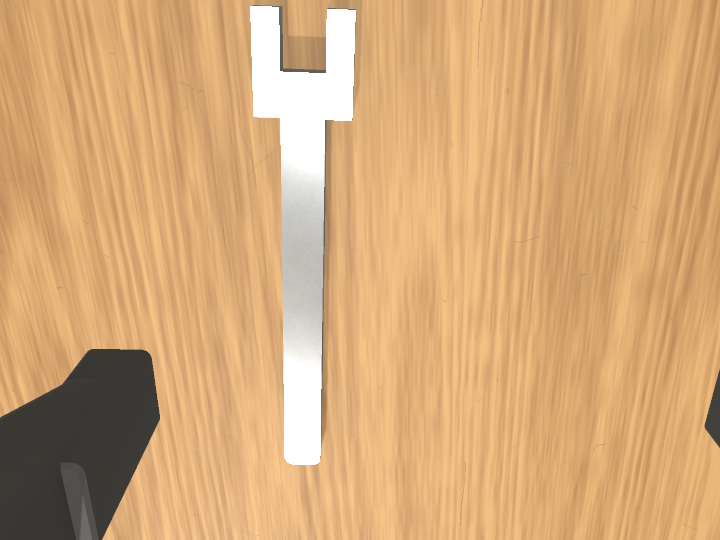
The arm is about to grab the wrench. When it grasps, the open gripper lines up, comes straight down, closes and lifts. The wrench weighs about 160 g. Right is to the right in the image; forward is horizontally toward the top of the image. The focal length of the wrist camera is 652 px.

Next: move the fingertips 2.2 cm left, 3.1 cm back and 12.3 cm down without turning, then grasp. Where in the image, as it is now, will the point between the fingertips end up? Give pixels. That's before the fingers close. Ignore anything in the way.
[330, 258]

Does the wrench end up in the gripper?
Yes
